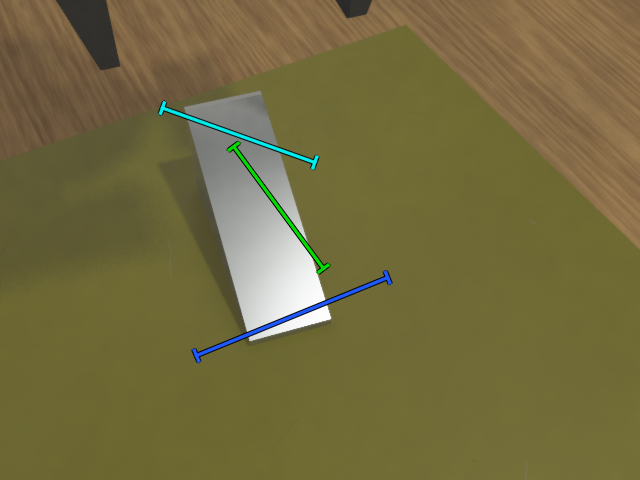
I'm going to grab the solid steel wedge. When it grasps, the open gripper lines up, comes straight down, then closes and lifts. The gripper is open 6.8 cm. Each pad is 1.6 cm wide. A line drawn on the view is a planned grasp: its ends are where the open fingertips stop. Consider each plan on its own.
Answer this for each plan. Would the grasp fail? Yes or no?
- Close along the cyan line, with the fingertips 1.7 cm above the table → Yes
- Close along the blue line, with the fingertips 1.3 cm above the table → Yes
